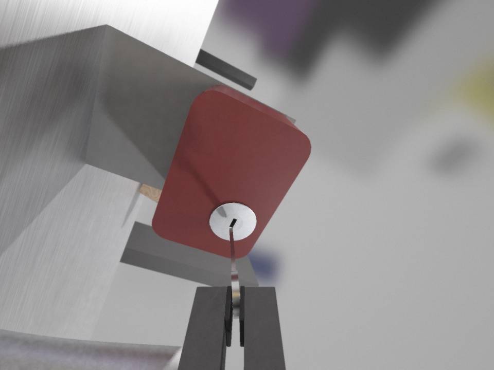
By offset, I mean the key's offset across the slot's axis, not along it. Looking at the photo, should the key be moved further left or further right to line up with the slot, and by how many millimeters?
Further right, 1 mm
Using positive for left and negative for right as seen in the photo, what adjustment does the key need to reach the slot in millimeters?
-1 mm
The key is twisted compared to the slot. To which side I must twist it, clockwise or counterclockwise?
Clockwise
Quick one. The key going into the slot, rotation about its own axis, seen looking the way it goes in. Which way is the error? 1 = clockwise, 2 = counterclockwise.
2
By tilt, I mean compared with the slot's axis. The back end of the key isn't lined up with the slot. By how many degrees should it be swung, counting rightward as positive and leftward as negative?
-4°
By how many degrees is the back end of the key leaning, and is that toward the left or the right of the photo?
4°, toward the right.
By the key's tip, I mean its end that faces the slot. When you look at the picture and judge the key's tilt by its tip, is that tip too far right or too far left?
The tip is too far left.
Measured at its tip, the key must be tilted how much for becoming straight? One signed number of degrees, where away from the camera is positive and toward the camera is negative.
+8°
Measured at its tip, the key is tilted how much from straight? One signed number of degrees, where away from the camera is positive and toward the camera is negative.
-8°
